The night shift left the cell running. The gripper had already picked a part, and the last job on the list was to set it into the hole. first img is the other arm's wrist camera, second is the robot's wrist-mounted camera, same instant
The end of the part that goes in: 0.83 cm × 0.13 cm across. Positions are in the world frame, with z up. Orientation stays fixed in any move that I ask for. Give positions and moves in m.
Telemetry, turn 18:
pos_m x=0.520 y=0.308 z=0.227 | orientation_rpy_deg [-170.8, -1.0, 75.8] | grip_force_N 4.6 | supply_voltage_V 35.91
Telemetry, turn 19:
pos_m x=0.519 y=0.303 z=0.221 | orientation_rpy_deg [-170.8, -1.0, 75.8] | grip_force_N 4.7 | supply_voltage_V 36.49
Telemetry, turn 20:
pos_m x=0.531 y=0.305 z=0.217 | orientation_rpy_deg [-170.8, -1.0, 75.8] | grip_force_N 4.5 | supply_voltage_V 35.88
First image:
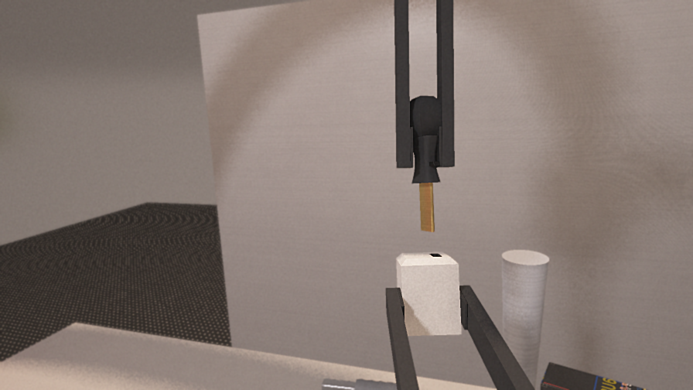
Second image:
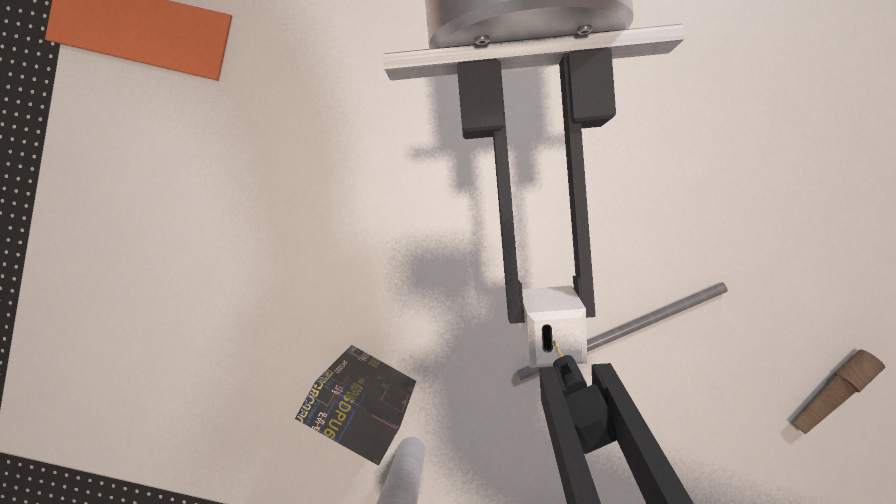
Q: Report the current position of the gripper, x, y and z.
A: x=0.531 y=0.305 z=0.217
